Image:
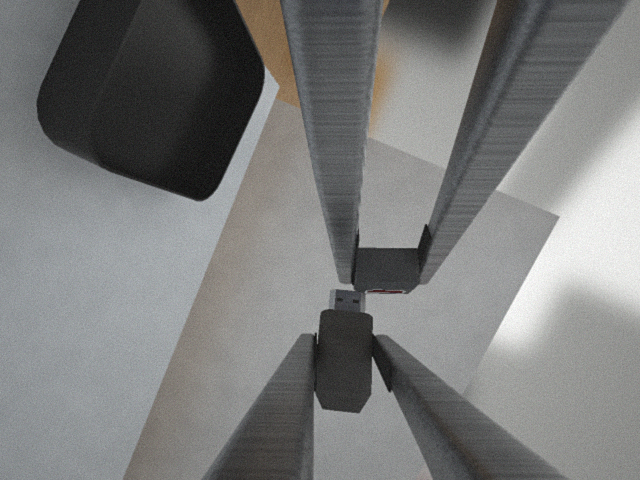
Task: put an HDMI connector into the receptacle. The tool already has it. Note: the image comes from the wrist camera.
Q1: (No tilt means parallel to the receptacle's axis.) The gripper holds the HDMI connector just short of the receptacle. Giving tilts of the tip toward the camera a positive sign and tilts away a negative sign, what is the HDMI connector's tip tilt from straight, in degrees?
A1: -9°

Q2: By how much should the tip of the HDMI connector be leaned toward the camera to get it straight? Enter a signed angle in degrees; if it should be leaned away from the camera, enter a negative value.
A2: 9°

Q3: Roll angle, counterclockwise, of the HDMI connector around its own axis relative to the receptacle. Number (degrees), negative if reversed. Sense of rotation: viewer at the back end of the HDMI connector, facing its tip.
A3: -2

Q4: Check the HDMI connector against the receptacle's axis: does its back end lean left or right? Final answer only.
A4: Left

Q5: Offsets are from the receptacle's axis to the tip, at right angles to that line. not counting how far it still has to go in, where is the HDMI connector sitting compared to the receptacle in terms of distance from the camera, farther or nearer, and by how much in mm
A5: nearer, 3.9 mm

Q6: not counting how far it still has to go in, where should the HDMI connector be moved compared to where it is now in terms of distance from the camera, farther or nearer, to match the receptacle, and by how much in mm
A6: farther, 3.9 mm

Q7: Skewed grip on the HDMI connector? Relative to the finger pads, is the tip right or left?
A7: Right

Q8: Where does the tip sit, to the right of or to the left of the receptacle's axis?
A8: Left

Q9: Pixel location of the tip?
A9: (347, 292)

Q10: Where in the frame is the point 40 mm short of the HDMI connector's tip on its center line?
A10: (341, 405)

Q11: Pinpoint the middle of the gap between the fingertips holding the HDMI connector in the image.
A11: (343, 342)

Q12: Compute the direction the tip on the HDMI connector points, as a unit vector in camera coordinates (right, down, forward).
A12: [0.10, -0.87, 0.49]

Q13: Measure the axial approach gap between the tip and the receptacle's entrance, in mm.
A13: 0.9 mm

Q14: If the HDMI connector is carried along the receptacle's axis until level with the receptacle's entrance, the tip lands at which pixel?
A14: (347, 289)

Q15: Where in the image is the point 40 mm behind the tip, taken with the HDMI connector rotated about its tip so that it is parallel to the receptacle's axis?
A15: (349, 405)
